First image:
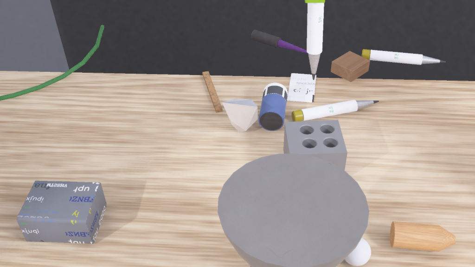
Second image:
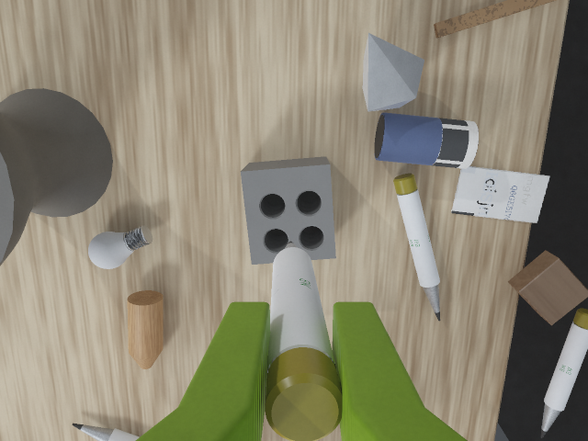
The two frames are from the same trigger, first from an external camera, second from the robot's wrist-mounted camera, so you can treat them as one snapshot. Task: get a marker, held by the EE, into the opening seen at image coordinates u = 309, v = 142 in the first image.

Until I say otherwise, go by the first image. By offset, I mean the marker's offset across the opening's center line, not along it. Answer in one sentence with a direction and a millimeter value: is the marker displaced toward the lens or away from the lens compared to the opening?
It is displaced 10.7 mm away from the lens.
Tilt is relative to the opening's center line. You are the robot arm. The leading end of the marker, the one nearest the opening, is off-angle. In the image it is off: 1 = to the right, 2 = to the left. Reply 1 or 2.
1
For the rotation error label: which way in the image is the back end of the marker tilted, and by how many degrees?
Left, 3°
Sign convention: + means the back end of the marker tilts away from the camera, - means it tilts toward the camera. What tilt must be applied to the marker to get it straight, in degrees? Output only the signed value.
-2
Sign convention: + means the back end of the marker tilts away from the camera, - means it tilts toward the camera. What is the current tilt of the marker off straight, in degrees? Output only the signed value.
+2
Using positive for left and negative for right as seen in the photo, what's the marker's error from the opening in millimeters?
+1.3 mm
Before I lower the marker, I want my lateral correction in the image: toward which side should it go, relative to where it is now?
The right.
